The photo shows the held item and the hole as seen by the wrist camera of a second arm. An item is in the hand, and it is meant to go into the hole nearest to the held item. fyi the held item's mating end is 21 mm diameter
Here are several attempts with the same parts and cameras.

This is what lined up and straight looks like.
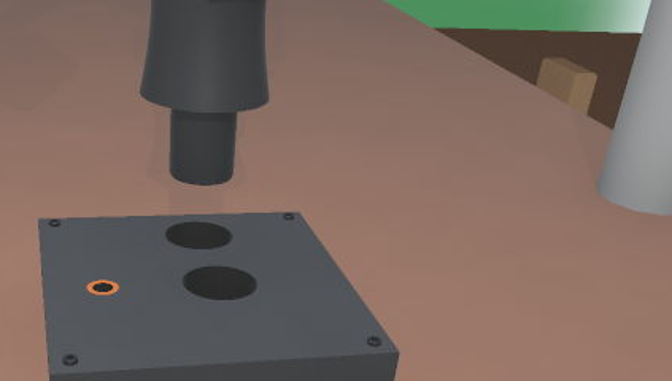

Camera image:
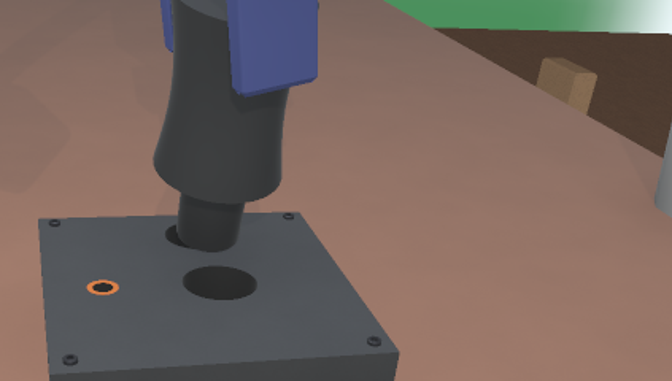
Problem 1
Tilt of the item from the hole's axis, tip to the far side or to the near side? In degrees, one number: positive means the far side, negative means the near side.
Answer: 12

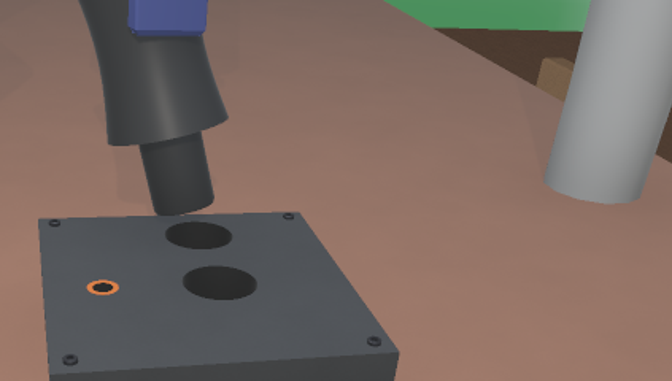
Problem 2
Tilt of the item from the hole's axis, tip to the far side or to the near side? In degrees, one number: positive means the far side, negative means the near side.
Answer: -8

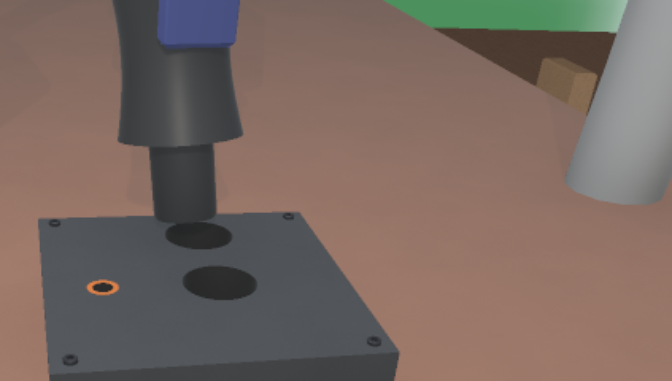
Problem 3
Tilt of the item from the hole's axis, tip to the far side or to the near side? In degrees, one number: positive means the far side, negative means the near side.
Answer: -9

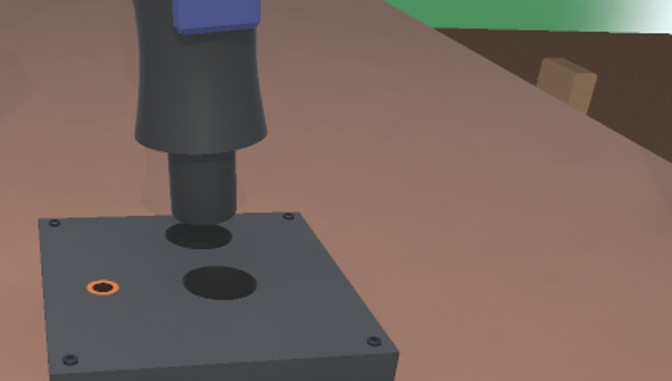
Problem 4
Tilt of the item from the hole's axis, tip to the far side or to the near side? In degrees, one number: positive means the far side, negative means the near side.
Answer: 0

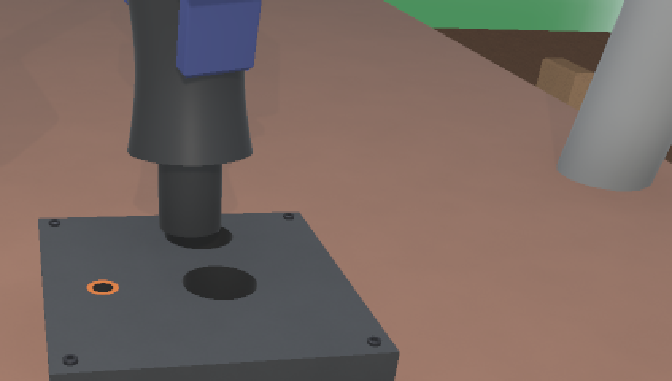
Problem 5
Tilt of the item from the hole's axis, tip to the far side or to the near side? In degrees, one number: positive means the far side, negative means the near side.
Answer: -5
